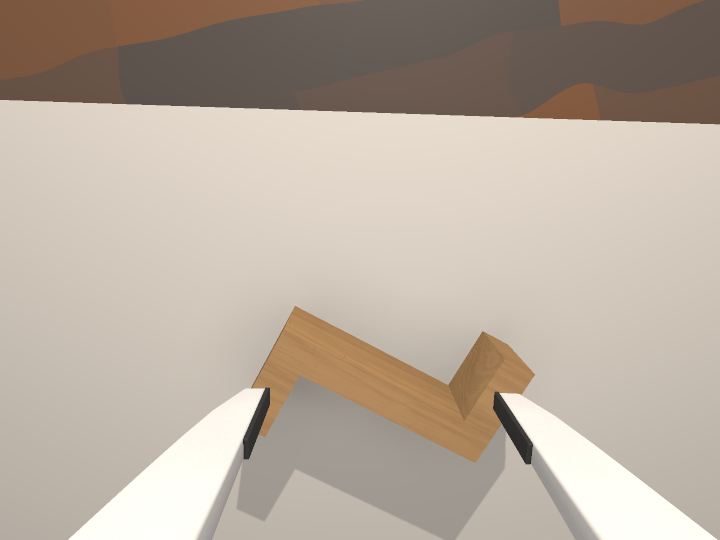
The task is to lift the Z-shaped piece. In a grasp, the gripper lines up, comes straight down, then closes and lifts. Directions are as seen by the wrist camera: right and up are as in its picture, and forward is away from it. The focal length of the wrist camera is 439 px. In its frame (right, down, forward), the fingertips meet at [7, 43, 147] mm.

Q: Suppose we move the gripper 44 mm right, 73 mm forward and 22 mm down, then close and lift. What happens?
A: A finger hits the Z-shaped piece on the way in.

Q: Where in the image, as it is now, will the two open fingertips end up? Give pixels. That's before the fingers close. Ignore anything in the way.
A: [387, 397] and [536, 399]

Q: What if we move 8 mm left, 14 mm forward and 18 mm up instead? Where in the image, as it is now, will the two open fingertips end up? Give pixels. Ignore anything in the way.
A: [257, 334] and [461, 338]

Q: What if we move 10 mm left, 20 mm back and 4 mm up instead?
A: [221, 400] and [480, 405]

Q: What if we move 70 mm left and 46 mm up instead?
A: [60, 257] and [284, 262]

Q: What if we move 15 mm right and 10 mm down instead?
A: [313, 426] and [536, 430]

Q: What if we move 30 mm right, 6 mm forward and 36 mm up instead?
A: [360, 286] and [574, 291]

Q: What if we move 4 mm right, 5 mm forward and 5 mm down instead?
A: [284, 407] and [500, 411]

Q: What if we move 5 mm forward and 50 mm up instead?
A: [273, 247] and [488, 252]
